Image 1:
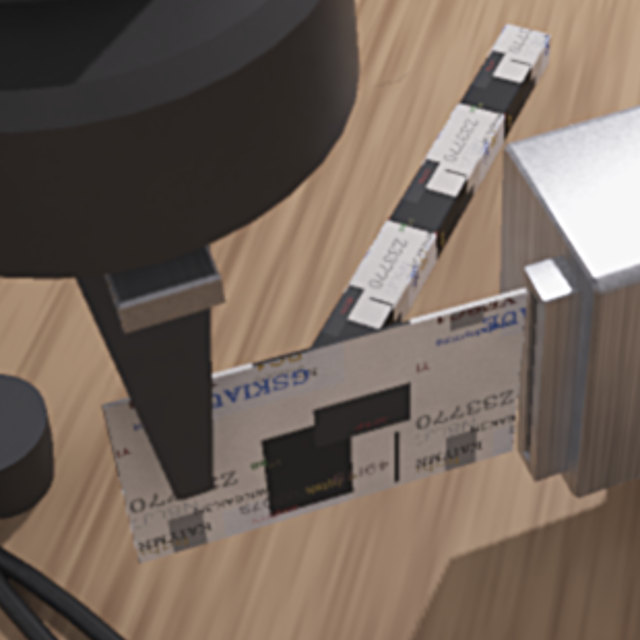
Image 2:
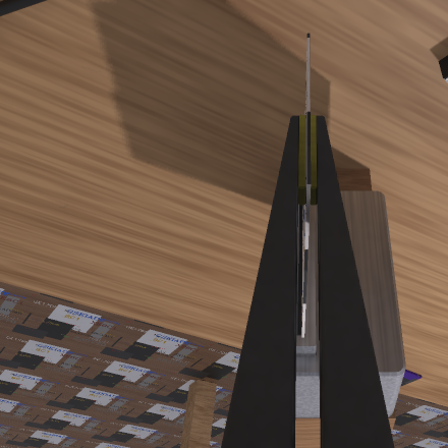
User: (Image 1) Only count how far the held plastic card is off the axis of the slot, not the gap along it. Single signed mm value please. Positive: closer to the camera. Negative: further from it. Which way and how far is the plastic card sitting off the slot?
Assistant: 1.4

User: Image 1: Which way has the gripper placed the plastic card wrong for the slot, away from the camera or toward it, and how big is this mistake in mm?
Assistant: Toward the camera, 1.4 mm.

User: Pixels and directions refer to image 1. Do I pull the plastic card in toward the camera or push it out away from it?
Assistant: Push it out away from the camera, 1.4 mm.

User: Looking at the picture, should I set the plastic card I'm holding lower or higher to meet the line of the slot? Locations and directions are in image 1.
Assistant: lower

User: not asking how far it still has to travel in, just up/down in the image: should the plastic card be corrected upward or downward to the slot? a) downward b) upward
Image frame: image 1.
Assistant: a

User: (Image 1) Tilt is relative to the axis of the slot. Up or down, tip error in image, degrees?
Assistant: Down 2°

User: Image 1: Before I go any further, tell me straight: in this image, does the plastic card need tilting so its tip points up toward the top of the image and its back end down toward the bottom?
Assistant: Yes

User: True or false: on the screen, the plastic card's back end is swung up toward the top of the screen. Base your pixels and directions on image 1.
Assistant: True
